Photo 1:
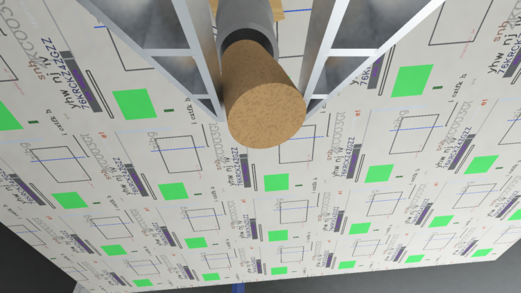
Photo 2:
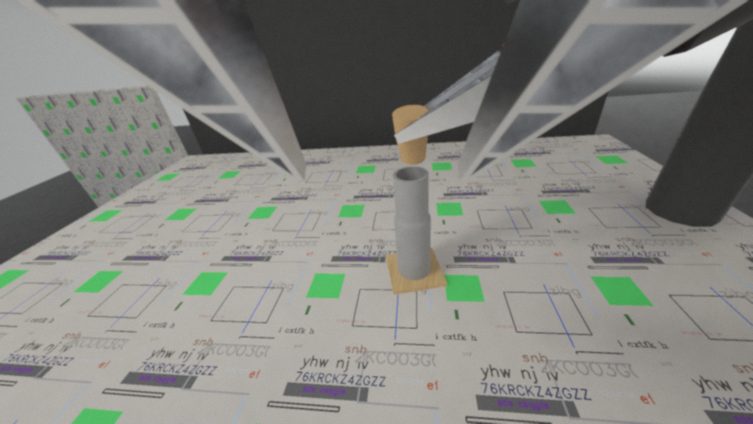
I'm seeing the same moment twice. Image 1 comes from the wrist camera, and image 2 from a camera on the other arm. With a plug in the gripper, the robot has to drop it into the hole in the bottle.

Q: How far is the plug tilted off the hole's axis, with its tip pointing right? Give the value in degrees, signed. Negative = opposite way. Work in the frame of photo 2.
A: 2

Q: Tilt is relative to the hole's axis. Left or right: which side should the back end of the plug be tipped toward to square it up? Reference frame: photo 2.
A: Right

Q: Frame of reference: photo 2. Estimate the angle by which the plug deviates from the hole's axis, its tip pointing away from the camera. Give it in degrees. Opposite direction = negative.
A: 10

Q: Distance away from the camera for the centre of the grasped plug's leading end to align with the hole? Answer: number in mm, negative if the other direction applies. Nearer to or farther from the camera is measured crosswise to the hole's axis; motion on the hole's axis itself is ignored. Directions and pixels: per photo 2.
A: -1.0

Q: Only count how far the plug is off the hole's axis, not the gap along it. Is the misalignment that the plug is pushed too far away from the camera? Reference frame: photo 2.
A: Yes

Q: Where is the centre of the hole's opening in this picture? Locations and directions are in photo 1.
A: (246,55)

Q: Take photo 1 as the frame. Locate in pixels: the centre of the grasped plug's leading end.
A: (244,63)

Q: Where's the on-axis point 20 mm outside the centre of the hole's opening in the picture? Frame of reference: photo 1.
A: (247,73)

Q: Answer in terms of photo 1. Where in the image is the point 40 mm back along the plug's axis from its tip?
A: (264,110)

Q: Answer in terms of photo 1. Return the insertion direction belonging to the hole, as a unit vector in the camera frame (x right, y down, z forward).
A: [-0.06, -0.67, 0.74]

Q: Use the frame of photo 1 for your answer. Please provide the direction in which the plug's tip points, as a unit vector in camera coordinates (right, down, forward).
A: [-0.23, -0.67, 0.71]

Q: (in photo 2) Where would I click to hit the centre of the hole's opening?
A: (410,173)

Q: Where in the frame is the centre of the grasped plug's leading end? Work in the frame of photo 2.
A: (413,158)

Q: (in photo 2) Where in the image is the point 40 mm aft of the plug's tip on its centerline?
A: (410,118)

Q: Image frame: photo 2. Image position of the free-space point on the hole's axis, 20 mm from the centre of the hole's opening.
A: (409,154)

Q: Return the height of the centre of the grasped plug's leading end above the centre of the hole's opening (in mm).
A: 16.1 mm

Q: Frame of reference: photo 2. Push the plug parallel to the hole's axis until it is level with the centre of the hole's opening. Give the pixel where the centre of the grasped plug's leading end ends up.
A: (413,173)

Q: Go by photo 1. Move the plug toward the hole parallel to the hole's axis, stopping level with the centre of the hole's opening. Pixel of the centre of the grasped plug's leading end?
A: (244,50)

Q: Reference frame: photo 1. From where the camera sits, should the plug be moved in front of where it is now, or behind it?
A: behind

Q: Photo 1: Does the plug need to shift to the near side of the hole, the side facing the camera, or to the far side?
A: far
